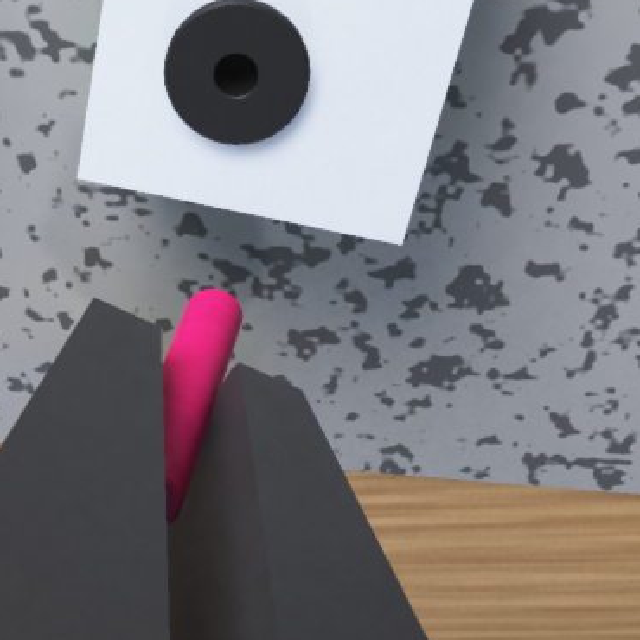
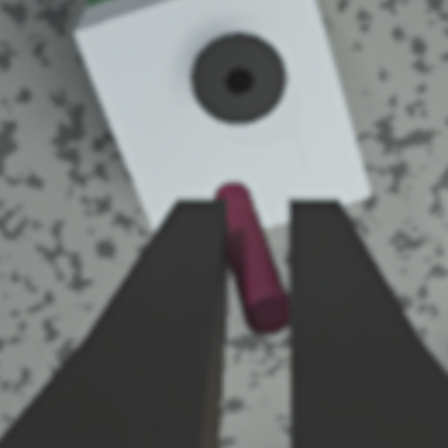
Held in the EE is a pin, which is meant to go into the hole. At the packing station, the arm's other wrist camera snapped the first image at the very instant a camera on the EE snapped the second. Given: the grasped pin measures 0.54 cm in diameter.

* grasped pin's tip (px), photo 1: (214, 313)
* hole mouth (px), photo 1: (236, 75)
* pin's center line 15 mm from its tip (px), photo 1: (185, 391)
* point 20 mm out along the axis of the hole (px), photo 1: (226, 126)
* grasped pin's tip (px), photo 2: (232, 197)
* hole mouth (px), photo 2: (239, 81)
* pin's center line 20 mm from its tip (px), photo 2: (253, 266)
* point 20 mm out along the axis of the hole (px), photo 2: (243, 117)
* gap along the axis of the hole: 59.5 mm
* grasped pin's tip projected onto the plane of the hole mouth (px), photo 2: (221, 64)
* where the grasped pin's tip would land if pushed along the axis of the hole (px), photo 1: (245, 112)
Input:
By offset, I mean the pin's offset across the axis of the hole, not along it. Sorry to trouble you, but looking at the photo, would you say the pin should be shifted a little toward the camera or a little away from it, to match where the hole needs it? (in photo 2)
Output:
away
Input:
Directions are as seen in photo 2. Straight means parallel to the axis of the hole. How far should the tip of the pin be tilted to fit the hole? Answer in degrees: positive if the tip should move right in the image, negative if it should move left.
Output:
+5°
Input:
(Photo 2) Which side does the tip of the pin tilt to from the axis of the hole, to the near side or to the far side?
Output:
far side
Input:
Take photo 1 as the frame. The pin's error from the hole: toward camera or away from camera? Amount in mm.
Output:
Away from camera, 4.6 mm.
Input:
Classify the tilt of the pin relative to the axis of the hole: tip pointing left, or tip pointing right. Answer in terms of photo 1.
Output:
right
